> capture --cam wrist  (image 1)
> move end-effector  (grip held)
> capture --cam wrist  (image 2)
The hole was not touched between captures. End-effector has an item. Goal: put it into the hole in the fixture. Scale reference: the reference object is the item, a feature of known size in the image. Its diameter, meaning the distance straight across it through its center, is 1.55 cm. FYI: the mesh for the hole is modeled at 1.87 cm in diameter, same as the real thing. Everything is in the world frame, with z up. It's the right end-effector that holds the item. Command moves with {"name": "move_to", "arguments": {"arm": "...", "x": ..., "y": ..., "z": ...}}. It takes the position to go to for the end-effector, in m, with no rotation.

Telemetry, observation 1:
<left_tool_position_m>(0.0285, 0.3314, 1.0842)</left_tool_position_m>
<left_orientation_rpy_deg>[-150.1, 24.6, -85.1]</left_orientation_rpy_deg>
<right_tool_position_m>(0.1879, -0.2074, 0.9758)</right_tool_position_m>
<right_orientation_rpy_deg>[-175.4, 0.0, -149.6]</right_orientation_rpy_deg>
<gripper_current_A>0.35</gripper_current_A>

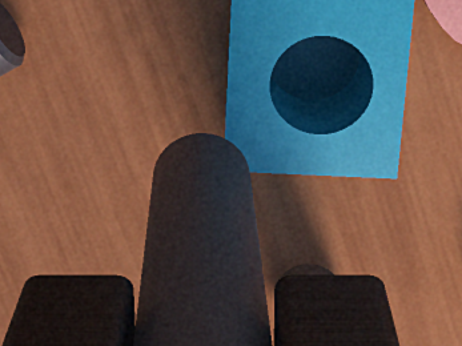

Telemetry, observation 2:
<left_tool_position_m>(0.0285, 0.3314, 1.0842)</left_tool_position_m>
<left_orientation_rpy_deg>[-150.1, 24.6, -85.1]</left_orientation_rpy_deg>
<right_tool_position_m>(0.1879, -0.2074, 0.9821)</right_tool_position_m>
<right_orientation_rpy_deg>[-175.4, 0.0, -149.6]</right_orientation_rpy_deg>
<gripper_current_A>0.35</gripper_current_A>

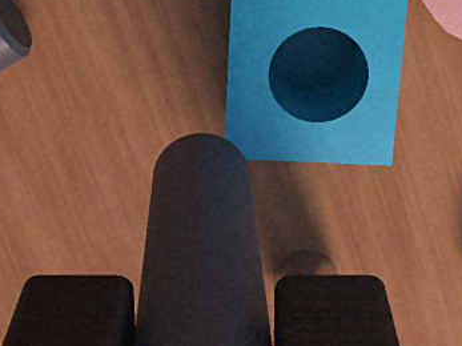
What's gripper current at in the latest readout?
0.35 A
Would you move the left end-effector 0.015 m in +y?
{"name": "move_to", "arguments": {"arm": "left", "x": 0.0285, "y": 0.3464, "z": 1.0842}}
